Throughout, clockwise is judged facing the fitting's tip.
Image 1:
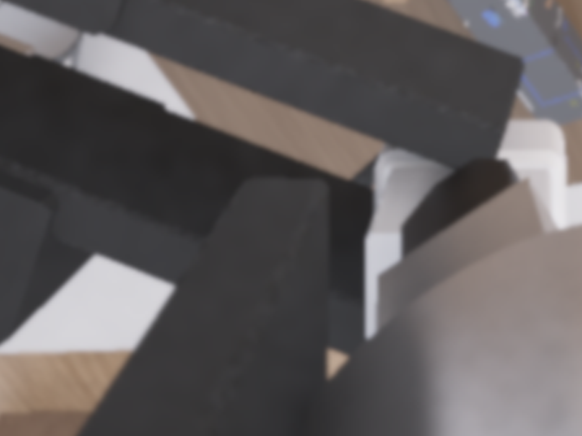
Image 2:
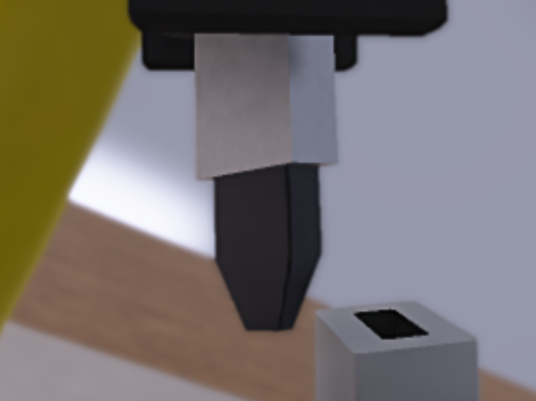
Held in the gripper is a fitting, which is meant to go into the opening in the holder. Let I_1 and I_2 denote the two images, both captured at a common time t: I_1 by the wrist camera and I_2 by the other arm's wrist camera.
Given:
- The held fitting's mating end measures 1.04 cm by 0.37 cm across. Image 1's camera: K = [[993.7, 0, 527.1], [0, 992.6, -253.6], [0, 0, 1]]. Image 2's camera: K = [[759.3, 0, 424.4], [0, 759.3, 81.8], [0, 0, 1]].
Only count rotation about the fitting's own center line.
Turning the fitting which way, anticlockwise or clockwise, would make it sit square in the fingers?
anticlockwise
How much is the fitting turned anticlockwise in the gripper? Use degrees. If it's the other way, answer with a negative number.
-31
